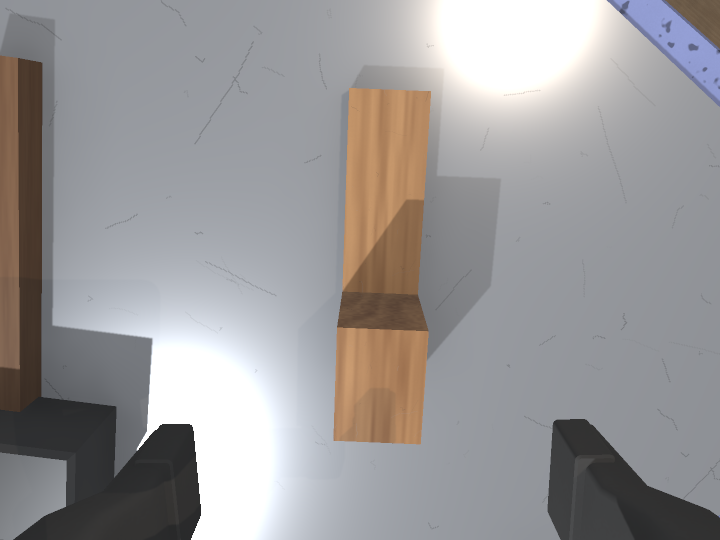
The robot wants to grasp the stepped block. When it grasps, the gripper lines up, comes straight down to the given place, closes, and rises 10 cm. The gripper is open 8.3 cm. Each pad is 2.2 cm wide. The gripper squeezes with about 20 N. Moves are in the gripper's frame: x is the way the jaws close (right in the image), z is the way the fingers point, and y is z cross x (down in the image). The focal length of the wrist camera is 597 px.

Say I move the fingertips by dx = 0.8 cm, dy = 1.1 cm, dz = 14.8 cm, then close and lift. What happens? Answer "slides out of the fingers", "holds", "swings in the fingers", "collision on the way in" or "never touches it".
holds

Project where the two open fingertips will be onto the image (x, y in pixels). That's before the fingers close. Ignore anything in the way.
(302, 316) and (474, 313)

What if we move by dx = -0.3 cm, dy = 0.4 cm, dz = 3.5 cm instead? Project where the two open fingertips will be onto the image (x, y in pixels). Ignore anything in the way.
(223, 415) and (504, 411)

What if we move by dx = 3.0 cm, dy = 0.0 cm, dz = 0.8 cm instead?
(325, 451) and (660, 447)

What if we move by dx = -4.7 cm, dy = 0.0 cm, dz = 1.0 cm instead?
(26, 450) and (351, 446)

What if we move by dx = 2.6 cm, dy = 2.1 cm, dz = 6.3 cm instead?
(327, 421) and (567, 418)

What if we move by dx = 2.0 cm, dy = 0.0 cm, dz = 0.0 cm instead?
(283, 469) and (636, 466)
